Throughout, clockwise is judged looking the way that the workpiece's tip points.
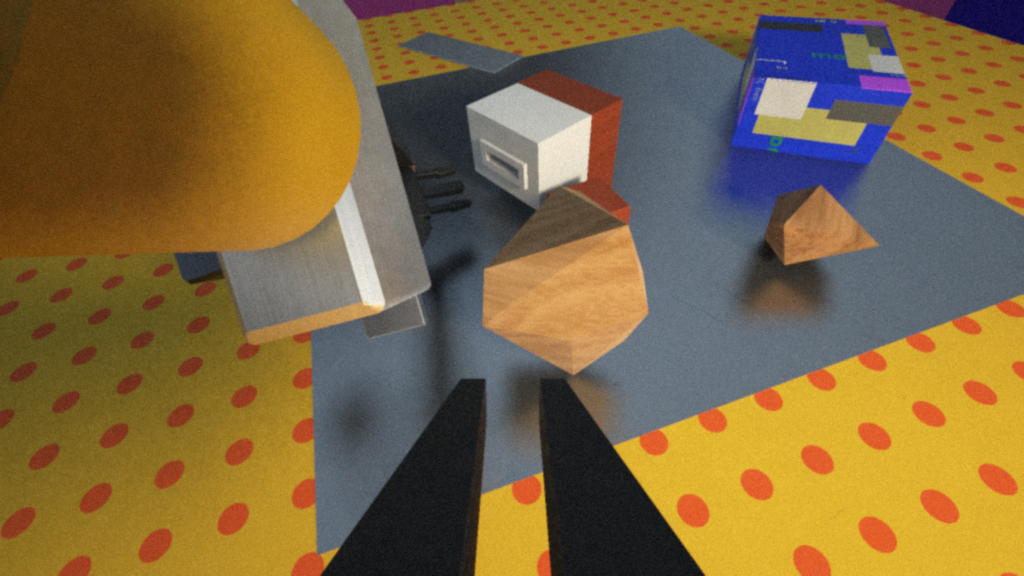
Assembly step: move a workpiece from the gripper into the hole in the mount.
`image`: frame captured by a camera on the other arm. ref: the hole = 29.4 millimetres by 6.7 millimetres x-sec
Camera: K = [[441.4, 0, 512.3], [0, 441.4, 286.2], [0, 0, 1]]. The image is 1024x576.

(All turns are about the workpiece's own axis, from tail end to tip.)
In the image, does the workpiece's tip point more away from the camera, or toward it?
Away

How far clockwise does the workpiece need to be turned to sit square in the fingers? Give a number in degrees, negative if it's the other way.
19

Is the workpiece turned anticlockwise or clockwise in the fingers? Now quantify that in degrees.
Anticlockwise, 19°
